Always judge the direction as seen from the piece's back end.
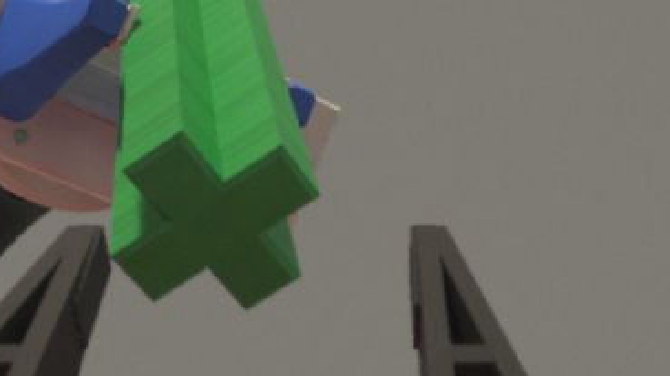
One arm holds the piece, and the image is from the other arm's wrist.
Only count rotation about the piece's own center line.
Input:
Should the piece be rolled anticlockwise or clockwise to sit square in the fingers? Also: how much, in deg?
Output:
27.7 degrees clockwise
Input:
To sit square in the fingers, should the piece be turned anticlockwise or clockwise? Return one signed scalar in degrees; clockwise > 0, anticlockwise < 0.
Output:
27.7
